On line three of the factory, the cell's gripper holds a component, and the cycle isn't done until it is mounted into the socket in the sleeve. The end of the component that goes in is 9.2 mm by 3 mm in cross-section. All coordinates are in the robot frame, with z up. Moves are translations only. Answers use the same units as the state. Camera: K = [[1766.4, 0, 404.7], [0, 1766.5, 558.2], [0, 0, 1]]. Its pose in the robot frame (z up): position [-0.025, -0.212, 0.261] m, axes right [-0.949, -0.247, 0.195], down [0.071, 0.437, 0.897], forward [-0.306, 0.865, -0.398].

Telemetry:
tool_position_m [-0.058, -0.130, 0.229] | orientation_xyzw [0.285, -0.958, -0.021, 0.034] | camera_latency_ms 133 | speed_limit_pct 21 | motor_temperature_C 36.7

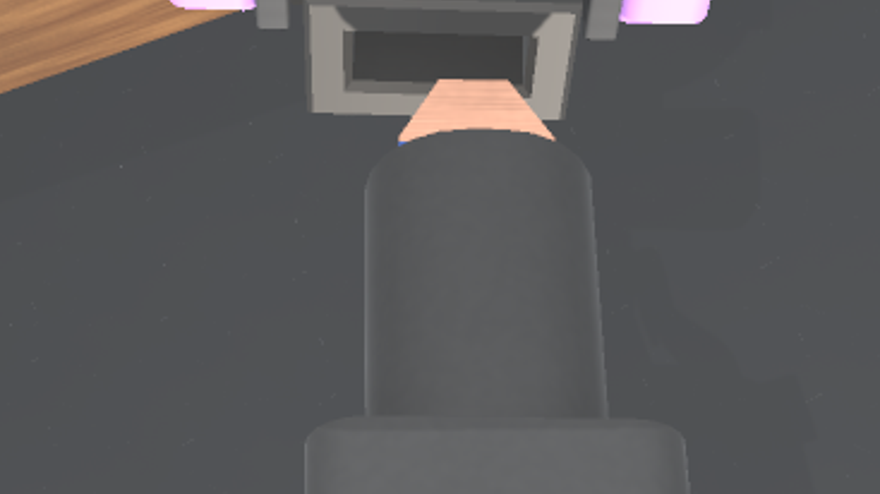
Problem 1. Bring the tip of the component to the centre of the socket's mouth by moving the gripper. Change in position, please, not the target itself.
[0.002, -0.001, -0.001]
